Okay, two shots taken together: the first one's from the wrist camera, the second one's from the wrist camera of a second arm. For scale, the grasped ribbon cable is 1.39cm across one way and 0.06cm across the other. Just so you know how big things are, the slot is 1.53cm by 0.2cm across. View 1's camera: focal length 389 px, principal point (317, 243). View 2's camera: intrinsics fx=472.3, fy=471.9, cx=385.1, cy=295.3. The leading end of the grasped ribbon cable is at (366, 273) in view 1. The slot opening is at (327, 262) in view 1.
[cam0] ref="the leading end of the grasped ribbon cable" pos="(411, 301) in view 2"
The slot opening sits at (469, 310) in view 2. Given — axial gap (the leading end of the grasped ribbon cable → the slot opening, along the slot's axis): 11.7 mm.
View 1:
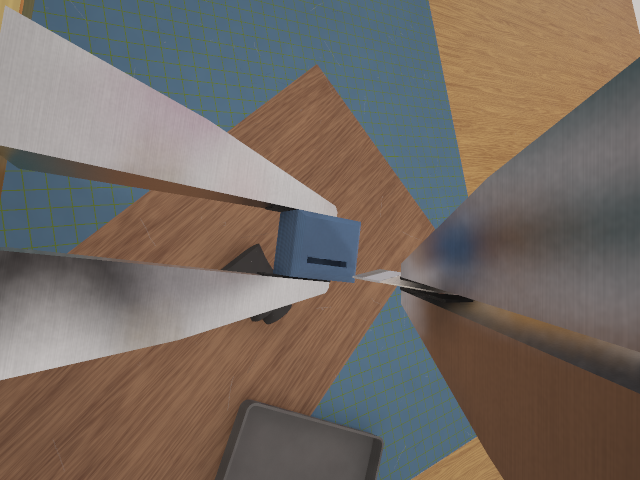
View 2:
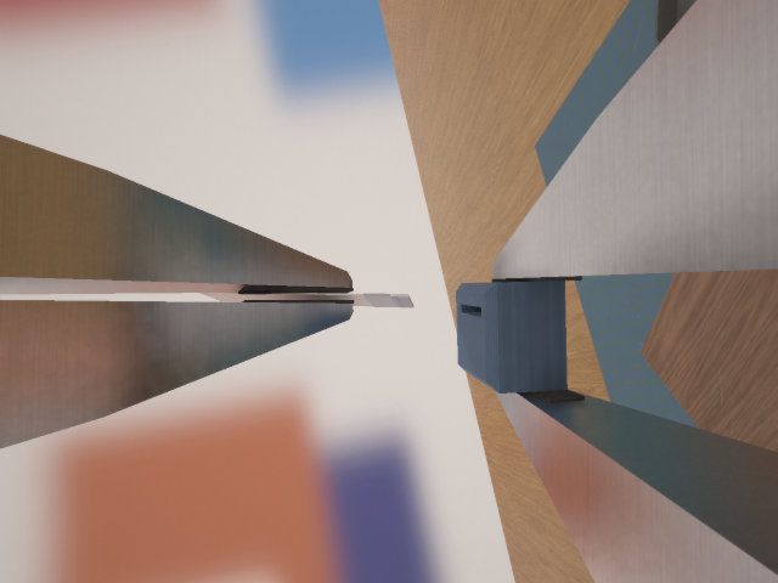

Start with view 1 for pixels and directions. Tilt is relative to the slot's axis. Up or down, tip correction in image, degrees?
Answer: Down 3°
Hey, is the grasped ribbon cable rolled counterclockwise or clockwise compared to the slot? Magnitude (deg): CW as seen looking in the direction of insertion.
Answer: Counterclockwise, 13 degrees
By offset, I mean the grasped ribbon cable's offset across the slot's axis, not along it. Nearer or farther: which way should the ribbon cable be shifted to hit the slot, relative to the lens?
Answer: Nearer
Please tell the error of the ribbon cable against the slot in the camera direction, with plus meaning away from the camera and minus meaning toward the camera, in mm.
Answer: +7.5 mm
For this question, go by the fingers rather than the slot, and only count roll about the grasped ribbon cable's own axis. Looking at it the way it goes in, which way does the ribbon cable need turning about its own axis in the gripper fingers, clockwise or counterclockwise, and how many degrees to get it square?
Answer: 6° clockwise
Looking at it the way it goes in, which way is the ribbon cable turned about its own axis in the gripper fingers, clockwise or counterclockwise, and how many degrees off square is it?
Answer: 6° counterclockwise
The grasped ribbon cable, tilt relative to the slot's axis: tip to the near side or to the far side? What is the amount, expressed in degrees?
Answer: Near side, 15 degrees
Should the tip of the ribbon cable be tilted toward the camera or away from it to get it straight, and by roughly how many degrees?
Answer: Away from the camera, 15°
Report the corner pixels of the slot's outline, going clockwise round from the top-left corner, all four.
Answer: (307, 256), (346, 261), (346, 267), (307, 262)
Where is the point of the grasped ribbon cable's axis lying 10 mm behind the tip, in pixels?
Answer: (393, 277)
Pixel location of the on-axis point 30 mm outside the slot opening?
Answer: (387, 267)
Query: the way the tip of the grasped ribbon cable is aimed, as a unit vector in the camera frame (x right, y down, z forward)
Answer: [-0.70, -0.08, 0.71]
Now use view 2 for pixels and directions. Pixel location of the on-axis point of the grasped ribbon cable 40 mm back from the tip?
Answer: (248, 298)
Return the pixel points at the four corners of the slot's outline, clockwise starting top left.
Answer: (460, 304), (480, 307), (480, 317), (460, 312)
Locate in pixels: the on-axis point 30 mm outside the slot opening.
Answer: (332, 315)
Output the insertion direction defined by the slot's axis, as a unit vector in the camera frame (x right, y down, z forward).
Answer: [0.99, -0.04, 0.11]
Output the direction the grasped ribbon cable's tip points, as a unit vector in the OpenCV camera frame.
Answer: [0.99, 0.02, -0.15]
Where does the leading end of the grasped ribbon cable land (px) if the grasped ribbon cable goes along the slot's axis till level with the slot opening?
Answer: (460, 299)
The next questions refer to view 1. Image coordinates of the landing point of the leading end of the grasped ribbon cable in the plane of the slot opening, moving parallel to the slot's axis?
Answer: (345, 271)
